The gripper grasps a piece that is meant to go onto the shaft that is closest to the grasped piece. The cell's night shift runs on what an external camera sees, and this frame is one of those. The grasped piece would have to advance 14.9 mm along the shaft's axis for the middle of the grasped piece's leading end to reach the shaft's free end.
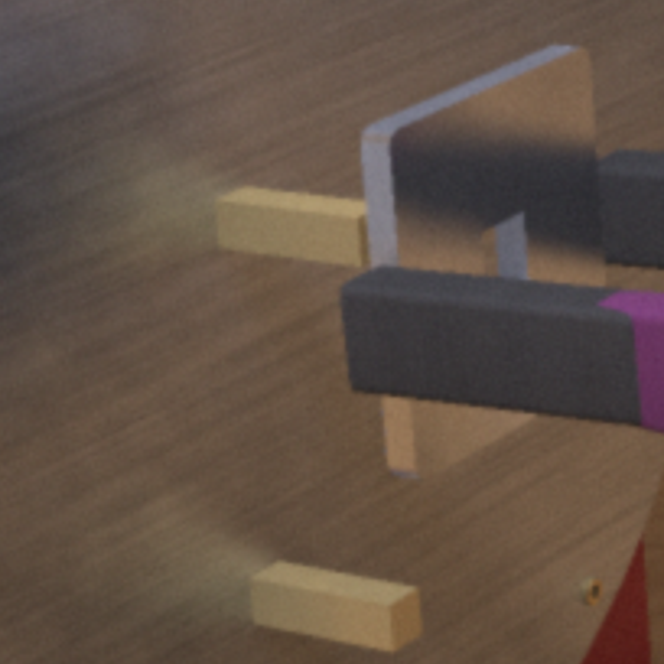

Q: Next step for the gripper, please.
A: It's lined up and straight, so slide it straight on.
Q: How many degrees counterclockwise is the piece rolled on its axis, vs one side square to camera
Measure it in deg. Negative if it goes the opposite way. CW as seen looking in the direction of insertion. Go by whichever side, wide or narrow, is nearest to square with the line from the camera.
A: +20
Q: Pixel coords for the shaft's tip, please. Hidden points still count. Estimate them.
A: [374, 235]
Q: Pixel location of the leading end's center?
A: [475, 254]
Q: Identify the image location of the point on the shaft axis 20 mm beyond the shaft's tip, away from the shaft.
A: [510, 252]
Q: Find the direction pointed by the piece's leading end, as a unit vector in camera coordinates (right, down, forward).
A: [-0.82, -0.07, 0.57]
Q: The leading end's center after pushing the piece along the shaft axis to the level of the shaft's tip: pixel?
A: [374, 241]
